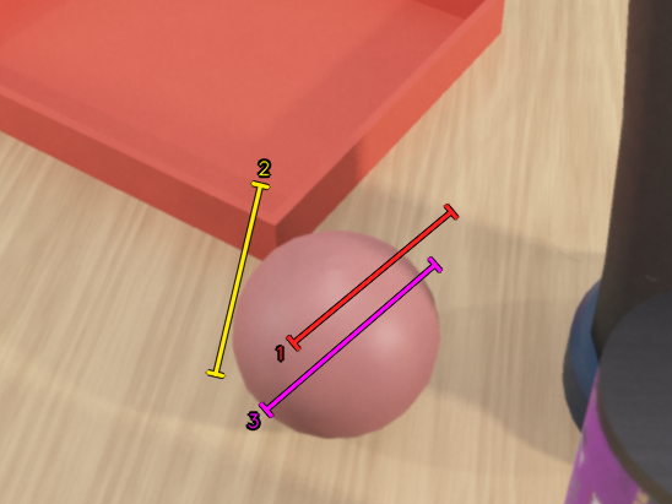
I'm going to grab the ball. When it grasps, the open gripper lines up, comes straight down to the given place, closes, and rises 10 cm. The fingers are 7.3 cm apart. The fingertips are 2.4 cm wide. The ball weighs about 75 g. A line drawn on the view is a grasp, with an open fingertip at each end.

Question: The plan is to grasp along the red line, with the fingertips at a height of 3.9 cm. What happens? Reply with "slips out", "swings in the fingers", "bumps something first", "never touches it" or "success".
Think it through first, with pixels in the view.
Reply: Open fingertips: (293, 343) and (451, 211)
Way in: a finger hits the ball at (296, 306).
Answer: bumps something first
